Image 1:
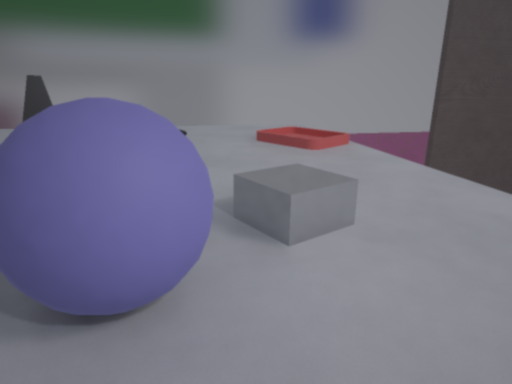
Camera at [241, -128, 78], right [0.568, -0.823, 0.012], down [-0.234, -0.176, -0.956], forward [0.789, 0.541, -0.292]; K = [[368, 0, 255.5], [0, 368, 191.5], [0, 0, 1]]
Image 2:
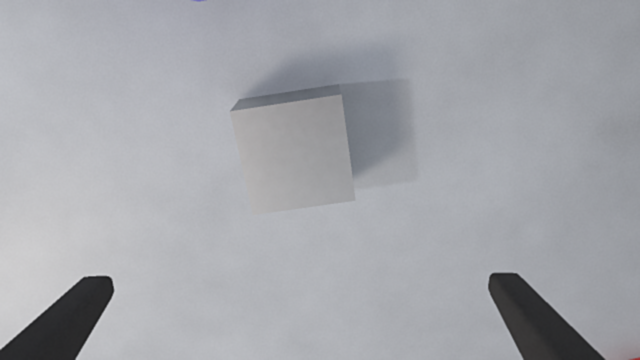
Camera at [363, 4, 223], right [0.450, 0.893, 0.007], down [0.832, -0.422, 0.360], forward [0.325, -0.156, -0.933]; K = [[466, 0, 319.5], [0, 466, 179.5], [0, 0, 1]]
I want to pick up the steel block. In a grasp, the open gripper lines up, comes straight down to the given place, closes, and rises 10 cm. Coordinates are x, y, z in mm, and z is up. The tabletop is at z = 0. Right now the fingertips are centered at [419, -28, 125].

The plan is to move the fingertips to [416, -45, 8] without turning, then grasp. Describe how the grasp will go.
It's held firmly, and lifts cleanly.

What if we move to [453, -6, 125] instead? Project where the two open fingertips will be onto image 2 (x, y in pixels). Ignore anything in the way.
[263, 351] and [614, 347]

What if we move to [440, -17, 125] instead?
[197, 329] and [556, 326]

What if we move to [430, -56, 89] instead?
[108, 279] and [383, 277]
